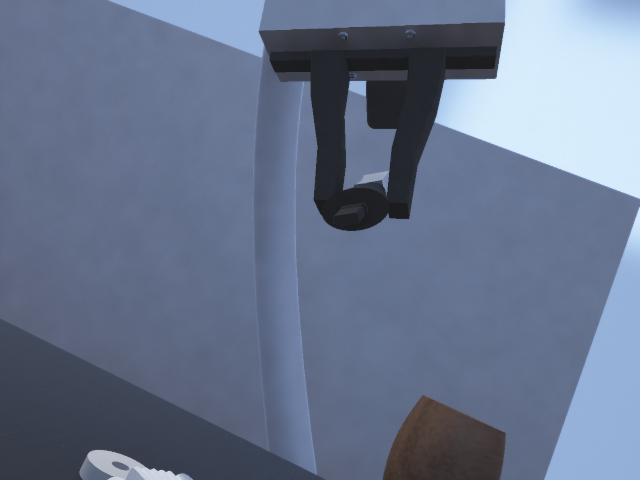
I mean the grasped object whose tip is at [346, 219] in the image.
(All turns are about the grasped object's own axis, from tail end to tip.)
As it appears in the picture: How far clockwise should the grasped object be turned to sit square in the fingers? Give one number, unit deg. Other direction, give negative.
12
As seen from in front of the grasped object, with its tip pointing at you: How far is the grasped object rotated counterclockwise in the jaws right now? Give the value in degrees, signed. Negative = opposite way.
12
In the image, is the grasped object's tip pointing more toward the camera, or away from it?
toward
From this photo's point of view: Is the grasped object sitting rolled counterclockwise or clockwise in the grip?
counterclockwise
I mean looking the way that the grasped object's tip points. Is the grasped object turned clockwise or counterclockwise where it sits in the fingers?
clockwise
